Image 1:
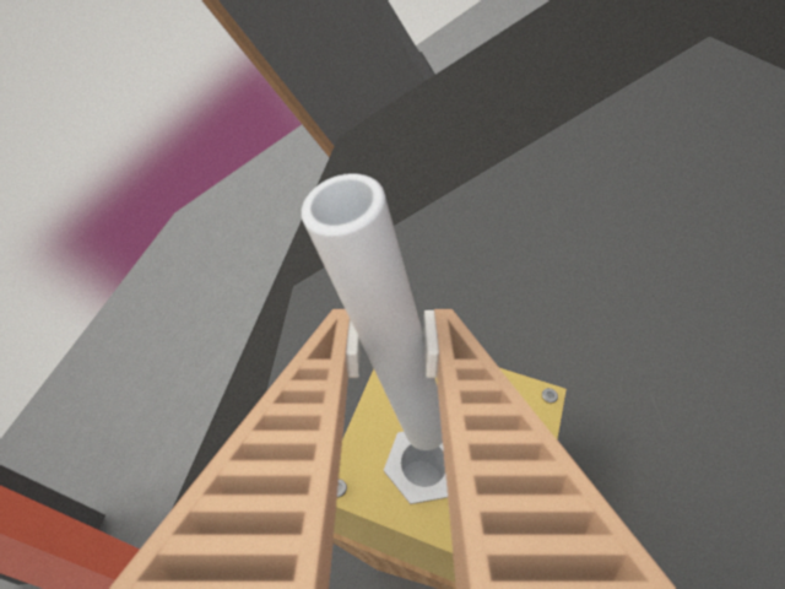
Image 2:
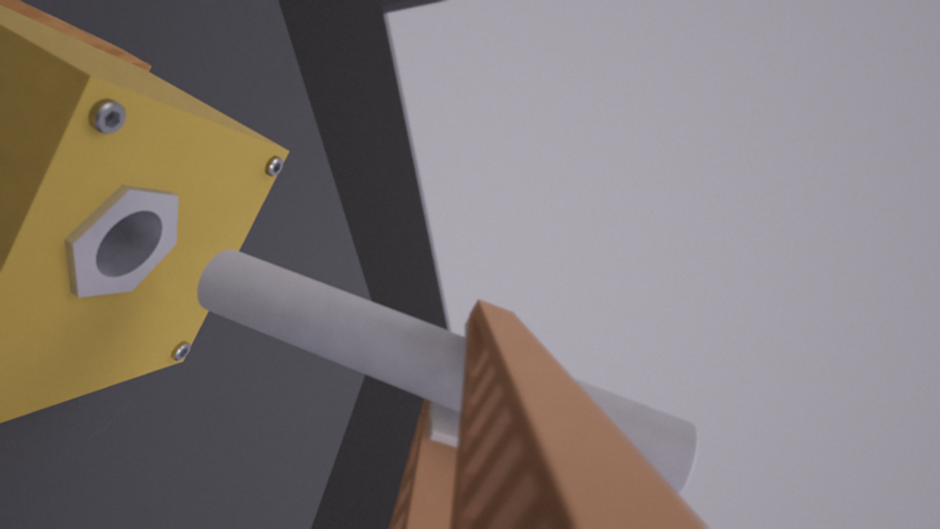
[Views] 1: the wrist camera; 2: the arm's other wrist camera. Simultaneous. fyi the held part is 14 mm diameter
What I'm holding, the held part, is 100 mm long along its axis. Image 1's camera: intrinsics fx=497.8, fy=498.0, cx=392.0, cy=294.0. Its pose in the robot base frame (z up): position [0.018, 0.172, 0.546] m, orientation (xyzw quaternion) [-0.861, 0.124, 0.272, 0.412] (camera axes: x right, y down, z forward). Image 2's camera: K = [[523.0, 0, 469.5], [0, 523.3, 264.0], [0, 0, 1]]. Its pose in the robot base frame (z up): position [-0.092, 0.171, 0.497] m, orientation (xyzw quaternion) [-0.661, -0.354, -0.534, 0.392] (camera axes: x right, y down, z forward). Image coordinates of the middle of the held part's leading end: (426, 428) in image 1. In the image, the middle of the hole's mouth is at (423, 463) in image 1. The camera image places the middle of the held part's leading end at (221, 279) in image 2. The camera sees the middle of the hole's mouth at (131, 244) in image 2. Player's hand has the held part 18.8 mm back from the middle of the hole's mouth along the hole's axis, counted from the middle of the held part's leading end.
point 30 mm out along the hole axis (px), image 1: (429, 430)
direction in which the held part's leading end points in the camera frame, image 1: [0.19, 0.58, 0.79]
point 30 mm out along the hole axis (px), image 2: (249, 314)
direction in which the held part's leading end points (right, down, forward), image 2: [-0.93, -0.33, 0.17]
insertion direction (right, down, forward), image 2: [-0.87, -0.49, 0.08]
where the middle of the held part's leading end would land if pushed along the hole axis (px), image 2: (150, 237)
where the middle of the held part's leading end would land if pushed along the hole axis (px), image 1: (423, 448)

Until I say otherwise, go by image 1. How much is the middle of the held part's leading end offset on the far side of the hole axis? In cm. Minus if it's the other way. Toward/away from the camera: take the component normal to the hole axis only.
0.5

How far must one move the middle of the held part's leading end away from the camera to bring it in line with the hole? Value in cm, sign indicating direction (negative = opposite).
-0.5

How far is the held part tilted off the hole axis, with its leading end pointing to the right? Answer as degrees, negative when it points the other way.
11

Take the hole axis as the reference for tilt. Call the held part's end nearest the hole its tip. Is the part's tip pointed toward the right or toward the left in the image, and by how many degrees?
Toward the right, 11°

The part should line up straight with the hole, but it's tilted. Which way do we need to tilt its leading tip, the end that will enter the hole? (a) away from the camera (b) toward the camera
b

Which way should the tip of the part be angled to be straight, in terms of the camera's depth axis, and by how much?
Toward the camera, 2°

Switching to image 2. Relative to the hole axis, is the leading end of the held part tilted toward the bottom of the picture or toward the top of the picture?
down

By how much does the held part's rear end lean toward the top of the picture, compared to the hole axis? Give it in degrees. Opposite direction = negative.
8
